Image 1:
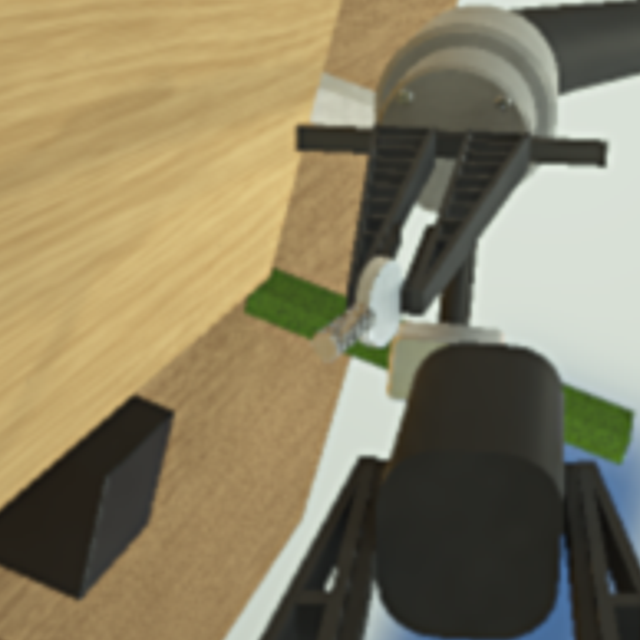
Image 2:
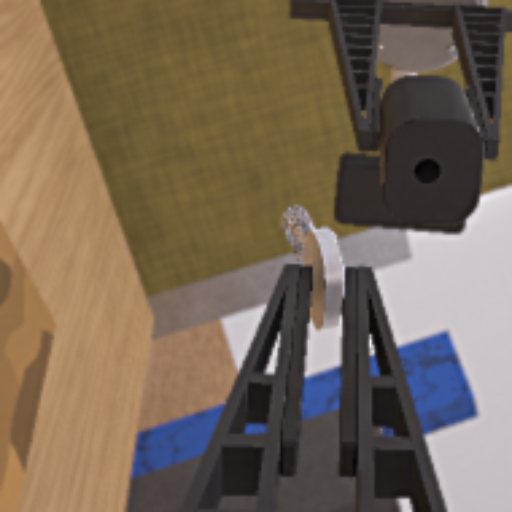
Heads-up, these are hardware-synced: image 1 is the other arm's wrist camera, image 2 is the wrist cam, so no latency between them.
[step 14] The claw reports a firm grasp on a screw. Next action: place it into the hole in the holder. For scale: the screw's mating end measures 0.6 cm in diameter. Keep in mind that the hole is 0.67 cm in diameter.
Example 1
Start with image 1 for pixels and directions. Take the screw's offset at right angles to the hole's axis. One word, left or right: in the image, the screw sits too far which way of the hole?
left

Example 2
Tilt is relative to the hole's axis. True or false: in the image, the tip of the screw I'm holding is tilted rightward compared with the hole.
False

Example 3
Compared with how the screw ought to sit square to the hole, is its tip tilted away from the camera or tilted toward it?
Away from the camera
